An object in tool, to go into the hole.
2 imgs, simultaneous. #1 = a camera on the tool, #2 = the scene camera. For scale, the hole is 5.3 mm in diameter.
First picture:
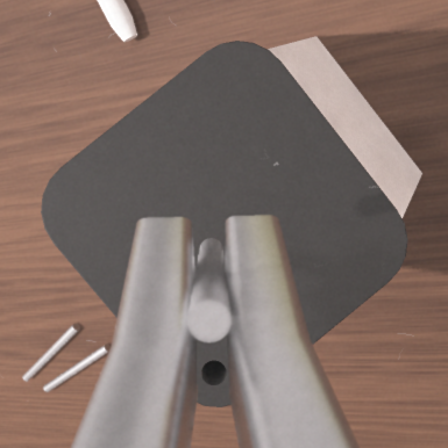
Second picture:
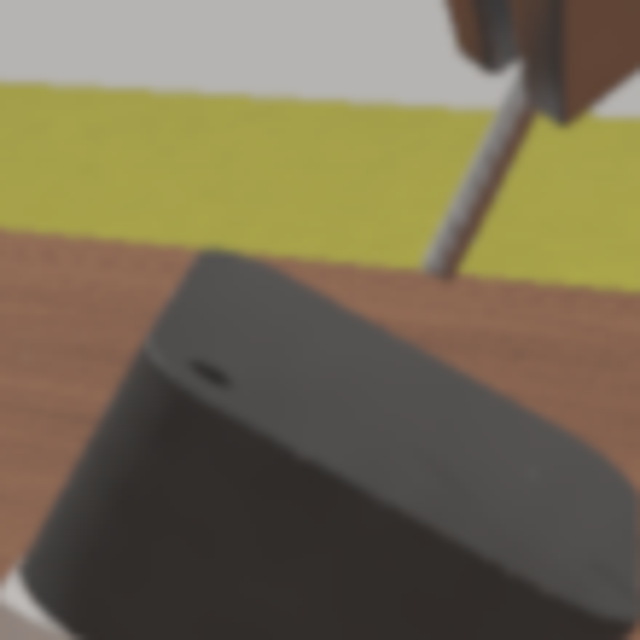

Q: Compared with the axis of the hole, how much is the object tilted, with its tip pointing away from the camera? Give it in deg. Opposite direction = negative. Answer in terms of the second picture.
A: 4
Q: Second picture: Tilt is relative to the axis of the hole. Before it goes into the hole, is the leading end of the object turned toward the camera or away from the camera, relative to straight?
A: away
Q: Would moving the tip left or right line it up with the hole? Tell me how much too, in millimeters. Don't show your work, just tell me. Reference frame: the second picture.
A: left, 15.6 mm
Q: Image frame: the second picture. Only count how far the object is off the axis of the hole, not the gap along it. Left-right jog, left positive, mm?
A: 15.6 mm
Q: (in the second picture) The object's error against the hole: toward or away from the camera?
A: Away
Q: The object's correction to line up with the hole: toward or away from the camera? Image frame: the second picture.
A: Toward
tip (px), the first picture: (211, 249)
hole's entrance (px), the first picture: (213, 372)
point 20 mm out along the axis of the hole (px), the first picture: (214, 399)
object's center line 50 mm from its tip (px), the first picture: (209, 312)
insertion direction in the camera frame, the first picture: [-0.08, -0.05, 1.00]
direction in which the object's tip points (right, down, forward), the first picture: [-0.08, -0.14, 0.99]
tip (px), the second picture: (437, 272)
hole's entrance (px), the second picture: (211, 374)
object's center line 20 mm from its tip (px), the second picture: (517, 114)
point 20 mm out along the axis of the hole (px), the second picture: (303, 212)
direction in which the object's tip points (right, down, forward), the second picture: [-0.41, 0.86, 0.31]
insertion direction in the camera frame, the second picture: [-0.47, 0.85, 0.25]
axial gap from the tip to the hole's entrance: 16.5 mm
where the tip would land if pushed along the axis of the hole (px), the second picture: (365, 397)
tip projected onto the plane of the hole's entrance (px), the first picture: (211, 246)
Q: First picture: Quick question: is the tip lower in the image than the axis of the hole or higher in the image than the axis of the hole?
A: higher
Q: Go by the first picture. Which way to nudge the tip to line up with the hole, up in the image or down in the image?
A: down
